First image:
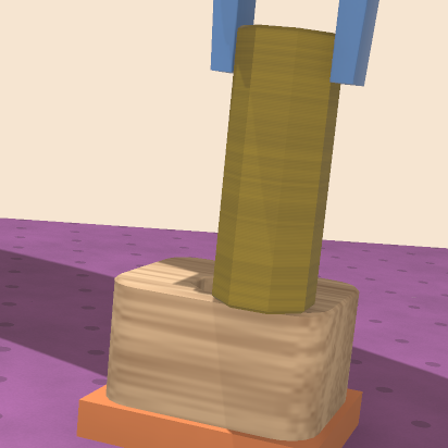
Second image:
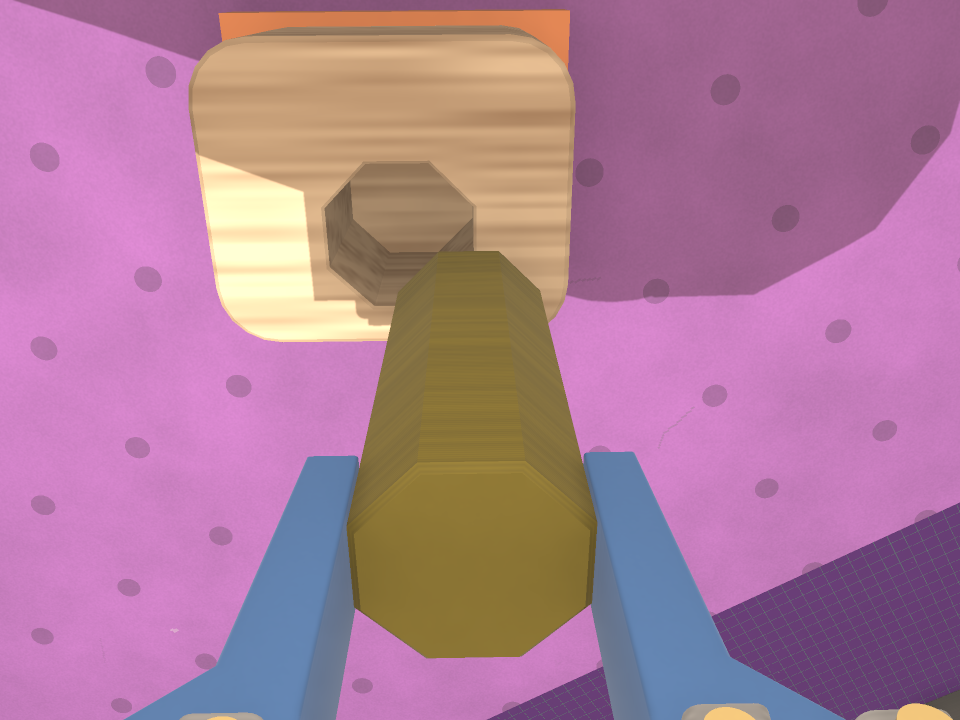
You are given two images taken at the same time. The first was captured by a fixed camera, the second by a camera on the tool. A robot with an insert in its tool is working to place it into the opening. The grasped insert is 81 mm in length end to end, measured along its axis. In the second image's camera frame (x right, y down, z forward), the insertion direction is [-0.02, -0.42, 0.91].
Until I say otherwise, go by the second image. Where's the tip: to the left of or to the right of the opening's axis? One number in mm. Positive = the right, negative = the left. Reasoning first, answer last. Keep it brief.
Tip at (469, 316), opening at (400, 238)
Gap along the axis ≈ 0.2 mm
Pushed straight in, it lands at (469, 316)
Its miss has a component of 76.7 px to the right
Scale that way ≈ 4.87 px/mm
Offset = 76.7 / 4.87 = 15.7 mm
Answer: 15.7
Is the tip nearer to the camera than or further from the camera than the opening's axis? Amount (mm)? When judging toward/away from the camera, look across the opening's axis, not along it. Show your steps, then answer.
The second image: tip at (469, 316), opening at (400, 238)
The first image: tip at (263, 302), opening at (239, 286)
Let g be the gap along the axis, d the offset away from the second image's camera, and s the offset to the right in the second image
s ≈ 15.8 mm
In the second image it looks 12.0 mm out along the axis: 0.29 g + 0.94 d - 0.16 s = 12.0
In the first image it looks -4.1 mm out along the axis: 0.98 g - 0.19 d - 0.09 s = -4.1
Solving: g = 0.2 mm, d = 15.4 mm
Answer: Further, 15.4 mm
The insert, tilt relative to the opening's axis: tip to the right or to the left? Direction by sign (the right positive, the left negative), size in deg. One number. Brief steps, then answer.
Tip at (469, 316)
50 mm back along its center line: (471, 438)
If it were straight, that would be at (471, 438)
The difference has a component of 0.0 px to the left
At about 6.5 px/mm, that's 0.0 / 6.5 = 0.0 mm
Its rear end leans asin(0.0 / 50) = 0° that way
Answer: 0
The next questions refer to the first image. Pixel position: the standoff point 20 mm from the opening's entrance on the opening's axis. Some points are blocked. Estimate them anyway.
(246, 226)
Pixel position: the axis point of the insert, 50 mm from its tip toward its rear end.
(280, 138)
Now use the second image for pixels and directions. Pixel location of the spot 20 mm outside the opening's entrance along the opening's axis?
(392, 269)
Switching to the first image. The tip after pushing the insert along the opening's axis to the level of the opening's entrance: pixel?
(263, 303)
